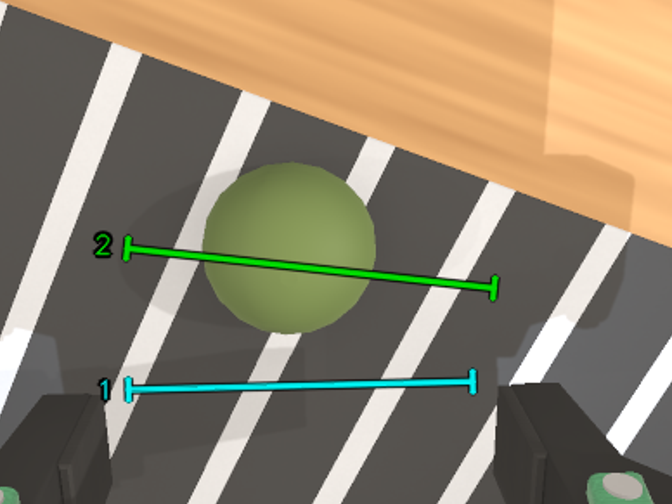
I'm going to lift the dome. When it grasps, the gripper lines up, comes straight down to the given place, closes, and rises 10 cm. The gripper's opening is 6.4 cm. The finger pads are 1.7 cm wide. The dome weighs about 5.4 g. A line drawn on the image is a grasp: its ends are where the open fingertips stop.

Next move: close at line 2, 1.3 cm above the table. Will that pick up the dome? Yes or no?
No
